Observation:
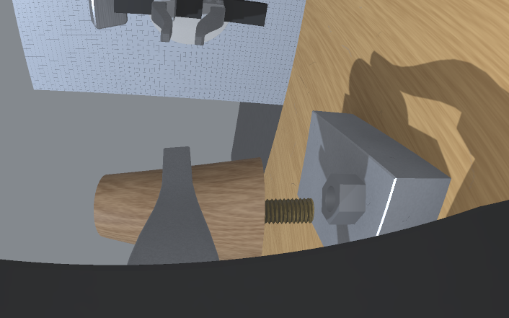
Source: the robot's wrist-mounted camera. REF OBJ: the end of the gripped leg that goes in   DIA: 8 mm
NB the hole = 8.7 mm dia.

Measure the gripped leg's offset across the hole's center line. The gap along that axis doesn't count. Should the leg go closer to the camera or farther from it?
Farther

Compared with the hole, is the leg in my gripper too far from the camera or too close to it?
It's too close to the camera.

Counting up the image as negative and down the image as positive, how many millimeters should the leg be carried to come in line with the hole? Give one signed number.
-3.8 mm

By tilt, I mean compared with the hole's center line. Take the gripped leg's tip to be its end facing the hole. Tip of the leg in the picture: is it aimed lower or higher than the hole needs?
higher

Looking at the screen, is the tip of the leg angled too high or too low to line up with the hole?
Too high

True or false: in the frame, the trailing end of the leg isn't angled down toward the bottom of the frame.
False

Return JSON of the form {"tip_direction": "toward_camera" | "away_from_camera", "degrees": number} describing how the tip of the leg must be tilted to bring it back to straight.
{"tip_direction": "away_from_camera", "degrees": 6}
